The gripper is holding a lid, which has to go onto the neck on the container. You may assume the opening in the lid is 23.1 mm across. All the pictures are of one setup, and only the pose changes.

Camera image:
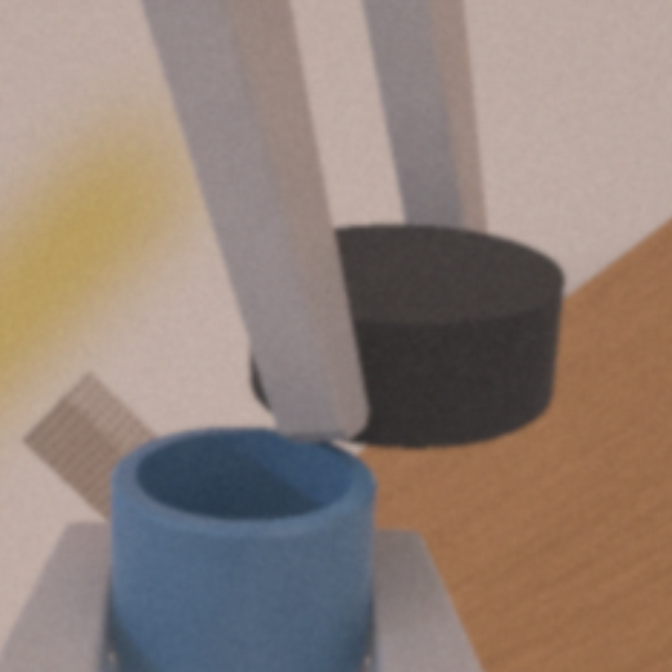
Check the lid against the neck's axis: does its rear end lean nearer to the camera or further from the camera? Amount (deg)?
3.8° nearer
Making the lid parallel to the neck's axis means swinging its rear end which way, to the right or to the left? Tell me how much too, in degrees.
1.4° right
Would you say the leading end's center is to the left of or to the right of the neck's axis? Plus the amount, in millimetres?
13.0 mm right
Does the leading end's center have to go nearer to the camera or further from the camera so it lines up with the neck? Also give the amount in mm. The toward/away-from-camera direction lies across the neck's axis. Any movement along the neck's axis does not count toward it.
18.2 mm nearer
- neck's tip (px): (244,473)

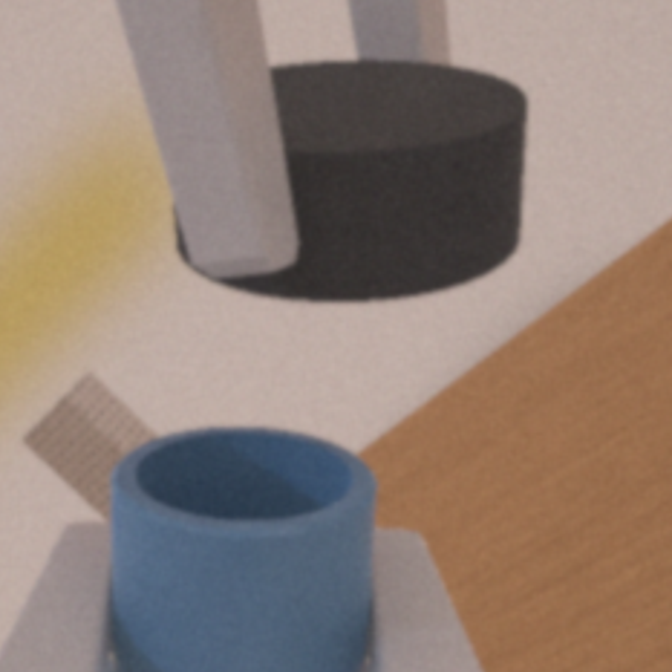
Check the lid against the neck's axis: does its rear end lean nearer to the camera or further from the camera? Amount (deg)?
6.7° nearer
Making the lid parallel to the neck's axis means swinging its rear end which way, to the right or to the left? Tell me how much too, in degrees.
3.7° right
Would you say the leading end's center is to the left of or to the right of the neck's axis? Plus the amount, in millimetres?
7.6 mm right
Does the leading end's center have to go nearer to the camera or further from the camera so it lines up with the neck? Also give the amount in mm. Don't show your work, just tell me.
8.2 mm nearer
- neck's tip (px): (244,473)

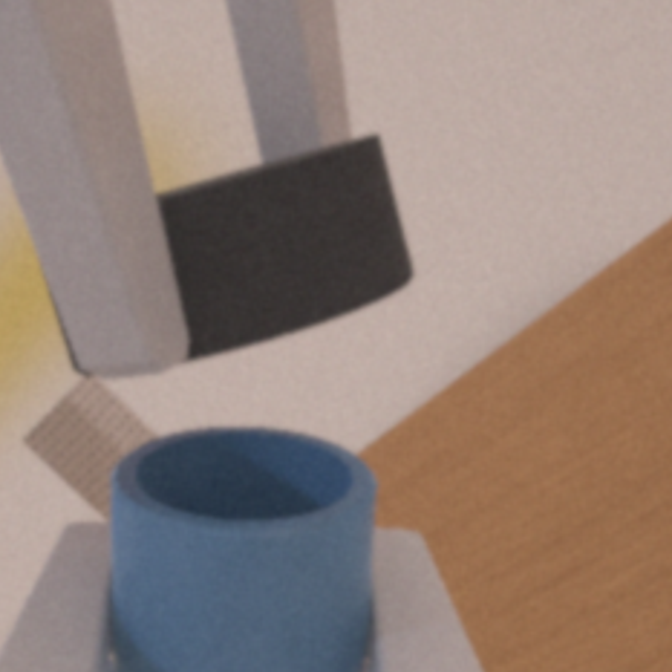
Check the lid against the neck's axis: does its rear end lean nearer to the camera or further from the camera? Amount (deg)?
9.4° further
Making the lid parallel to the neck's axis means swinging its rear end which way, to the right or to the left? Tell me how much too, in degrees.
17.1° right
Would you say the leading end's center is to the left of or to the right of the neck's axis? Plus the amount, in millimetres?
0.3 mm left
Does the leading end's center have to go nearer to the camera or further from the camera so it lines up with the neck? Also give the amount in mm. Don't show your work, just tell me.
2.1 mm nearer
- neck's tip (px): (244,473)

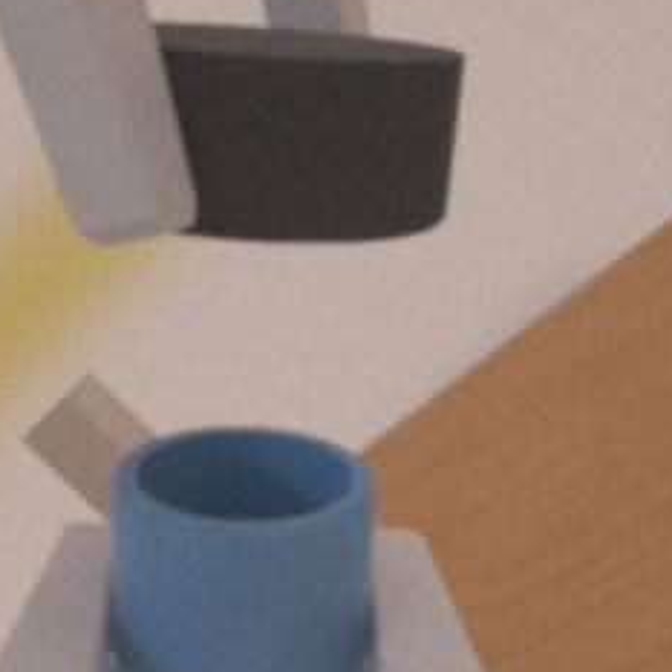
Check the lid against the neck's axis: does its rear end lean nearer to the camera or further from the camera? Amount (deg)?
1.2° further
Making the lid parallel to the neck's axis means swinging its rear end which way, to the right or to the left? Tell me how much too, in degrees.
2.3° left
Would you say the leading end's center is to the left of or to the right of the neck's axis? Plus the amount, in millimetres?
0.1 mm right
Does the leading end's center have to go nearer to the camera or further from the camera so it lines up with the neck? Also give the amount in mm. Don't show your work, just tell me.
3.6 mm further
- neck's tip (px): (244,473)

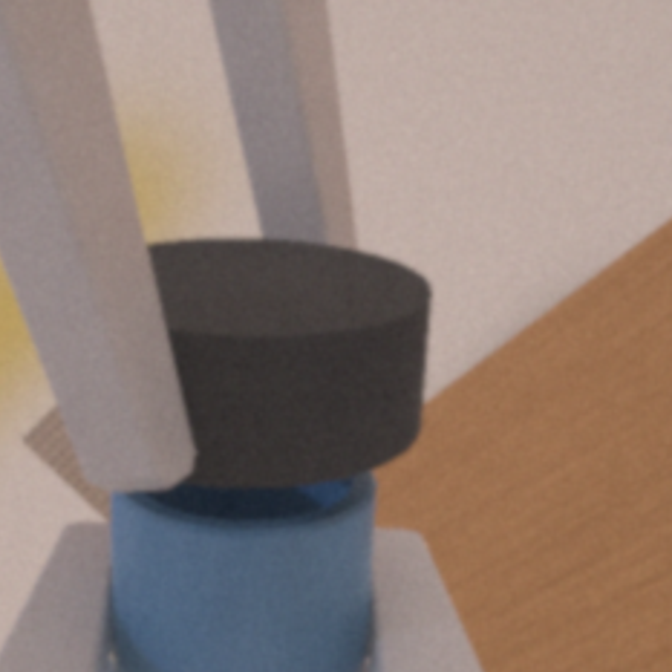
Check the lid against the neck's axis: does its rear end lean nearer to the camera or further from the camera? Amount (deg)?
0.0°
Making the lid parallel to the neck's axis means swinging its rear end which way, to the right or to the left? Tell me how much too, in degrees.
0.0°
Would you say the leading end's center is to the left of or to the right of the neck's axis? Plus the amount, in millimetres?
0.0 mm
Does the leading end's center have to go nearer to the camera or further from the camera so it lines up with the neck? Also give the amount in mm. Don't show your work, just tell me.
0.0 mm
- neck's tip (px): (244,473)

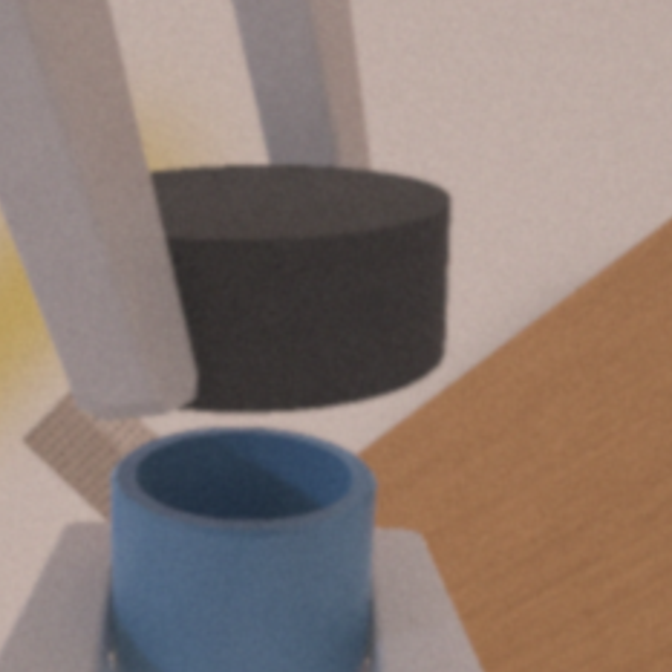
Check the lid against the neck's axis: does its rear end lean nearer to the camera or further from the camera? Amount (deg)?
1.1° further
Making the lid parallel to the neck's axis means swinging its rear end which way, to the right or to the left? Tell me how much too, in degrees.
2.4° right
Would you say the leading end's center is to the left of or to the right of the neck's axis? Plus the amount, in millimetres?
0.4 mm right
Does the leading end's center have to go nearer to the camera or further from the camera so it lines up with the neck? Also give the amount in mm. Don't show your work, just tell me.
6.3 mm further
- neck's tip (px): (244,473)

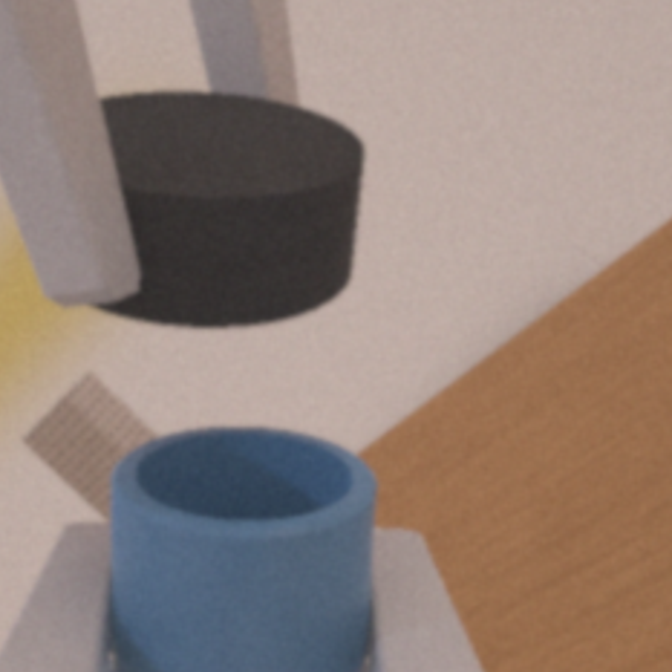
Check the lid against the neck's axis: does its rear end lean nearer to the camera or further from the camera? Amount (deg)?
8.9° nearer
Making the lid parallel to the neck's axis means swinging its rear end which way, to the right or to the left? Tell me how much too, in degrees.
1.8° left
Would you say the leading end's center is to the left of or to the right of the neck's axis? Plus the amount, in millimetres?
4.3 mm left
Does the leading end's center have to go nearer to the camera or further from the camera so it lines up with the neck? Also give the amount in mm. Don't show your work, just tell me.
17.1 mm nearer
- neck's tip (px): (244,473)

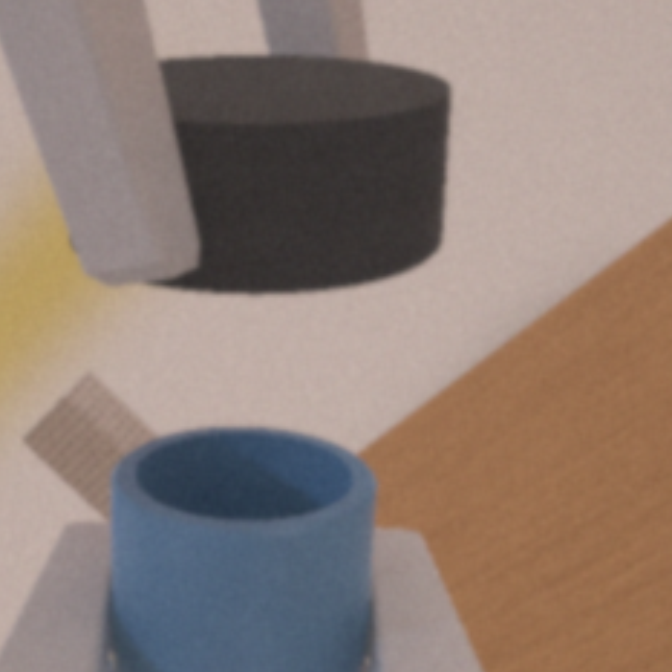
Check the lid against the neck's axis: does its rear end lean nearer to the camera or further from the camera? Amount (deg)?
2.8° nearer
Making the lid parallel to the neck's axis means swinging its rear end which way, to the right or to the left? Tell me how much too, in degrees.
1.5° right
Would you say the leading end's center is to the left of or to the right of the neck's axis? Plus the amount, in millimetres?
0.4 mm right
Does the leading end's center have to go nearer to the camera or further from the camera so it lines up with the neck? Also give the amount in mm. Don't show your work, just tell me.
0.5 mm further
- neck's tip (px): (244,473)
